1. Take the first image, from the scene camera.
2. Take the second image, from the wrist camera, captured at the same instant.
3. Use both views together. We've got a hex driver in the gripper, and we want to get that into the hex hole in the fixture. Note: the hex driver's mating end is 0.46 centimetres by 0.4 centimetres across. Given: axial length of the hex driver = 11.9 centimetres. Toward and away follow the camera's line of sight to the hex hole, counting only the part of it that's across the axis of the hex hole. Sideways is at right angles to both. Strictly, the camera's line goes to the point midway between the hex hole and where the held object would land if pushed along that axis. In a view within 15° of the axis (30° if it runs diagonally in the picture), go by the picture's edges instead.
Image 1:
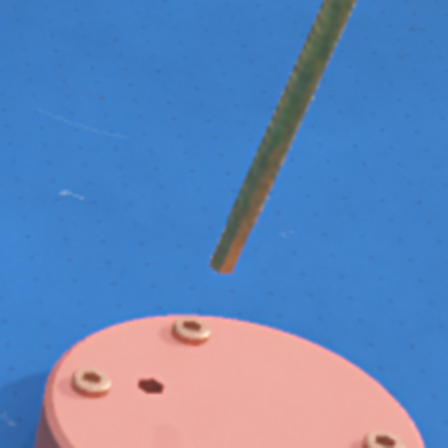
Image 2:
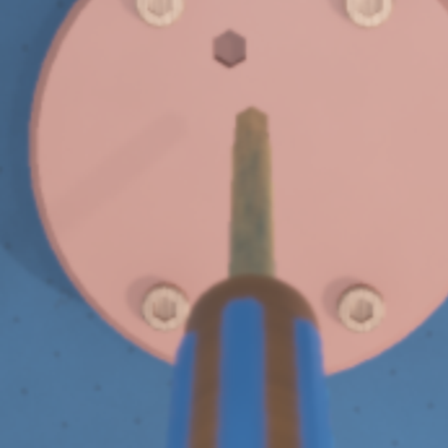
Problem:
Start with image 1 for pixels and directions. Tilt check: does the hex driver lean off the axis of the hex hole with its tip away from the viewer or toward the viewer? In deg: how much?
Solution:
3.5° away
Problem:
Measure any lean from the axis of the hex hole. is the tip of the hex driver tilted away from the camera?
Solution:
yes
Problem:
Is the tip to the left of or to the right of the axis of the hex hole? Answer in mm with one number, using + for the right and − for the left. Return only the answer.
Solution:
+6.8
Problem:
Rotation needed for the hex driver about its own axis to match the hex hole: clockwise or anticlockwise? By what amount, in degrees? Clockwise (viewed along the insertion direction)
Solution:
0.0°
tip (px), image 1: (220, 267)
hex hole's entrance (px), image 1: (150, 386)
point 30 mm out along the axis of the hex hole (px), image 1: (182, 249)
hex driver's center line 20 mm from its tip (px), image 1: (261, 176)
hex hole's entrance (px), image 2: (229, 49)
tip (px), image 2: (251, 123)
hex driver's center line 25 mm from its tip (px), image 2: (251, 193)
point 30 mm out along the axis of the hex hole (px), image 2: (221, 76)
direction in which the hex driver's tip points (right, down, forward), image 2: [0.00, -0.49, 0.87]
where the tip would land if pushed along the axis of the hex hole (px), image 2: (256, 92)
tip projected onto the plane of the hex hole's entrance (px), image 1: (188, 395)
